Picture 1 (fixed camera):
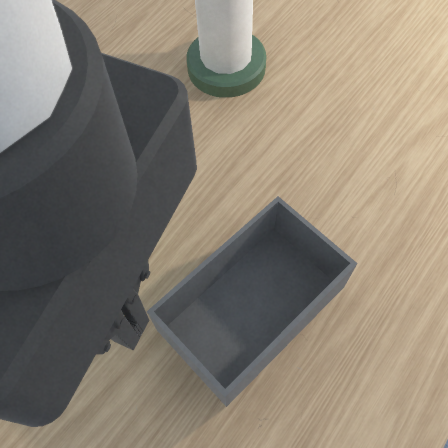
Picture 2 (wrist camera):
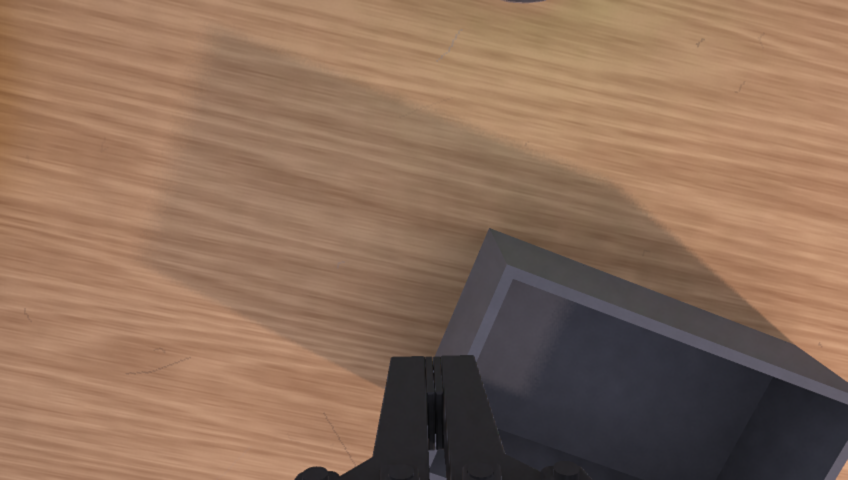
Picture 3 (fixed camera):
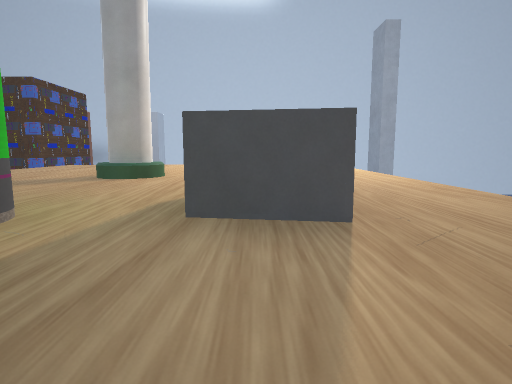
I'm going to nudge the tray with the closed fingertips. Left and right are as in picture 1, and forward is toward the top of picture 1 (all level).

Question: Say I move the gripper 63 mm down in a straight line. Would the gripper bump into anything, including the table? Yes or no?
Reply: No
